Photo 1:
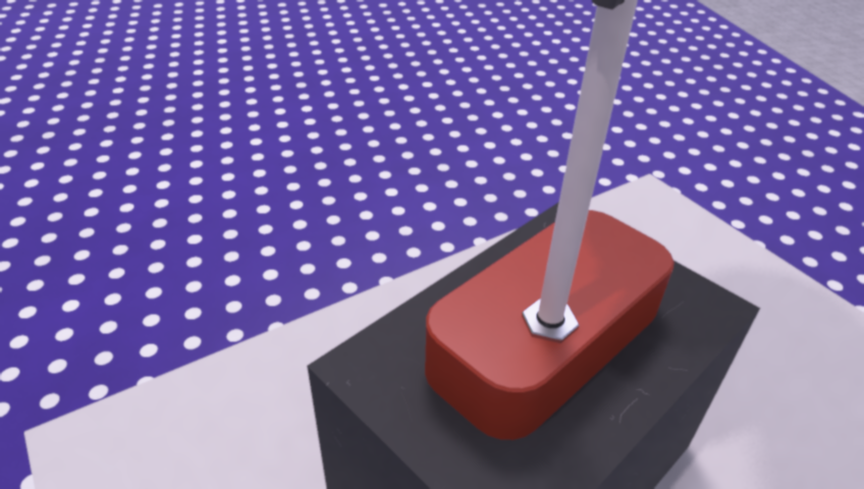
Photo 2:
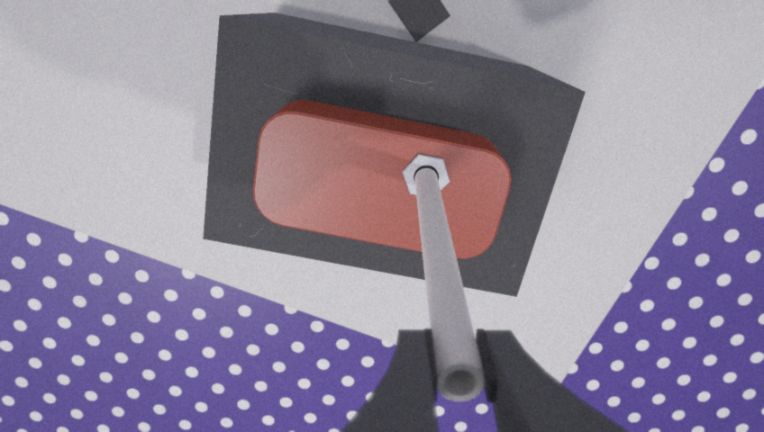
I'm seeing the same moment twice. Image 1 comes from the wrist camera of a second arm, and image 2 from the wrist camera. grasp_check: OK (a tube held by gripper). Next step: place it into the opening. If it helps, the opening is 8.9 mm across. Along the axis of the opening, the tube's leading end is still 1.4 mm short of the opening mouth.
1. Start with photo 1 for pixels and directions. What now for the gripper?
It's lined up and straight, so push it straight in.
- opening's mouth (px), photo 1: [550, 317]
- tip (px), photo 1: [550, 313]
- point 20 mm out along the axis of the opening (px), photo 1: [561, 269]
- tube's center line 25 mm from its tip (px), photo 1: [564, 251]
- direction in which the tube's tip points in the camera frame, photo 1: [-0.03, 0.76, 0.65]
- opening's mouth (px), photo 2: [426, 177]
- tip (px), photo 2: [426, 178]
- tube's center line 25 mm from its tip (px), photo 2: [430, 204]
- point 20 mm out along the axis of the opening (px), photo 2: [429, 196]
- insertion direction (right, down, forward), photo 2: [0.02, -0.37, 0.93]
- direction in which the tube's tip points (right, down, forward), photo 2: [0.02, -0.37, 0.93]
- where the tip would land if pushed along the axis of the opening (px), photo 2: [425, 177]
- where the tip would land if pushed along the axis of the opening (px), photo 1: [550, 317]
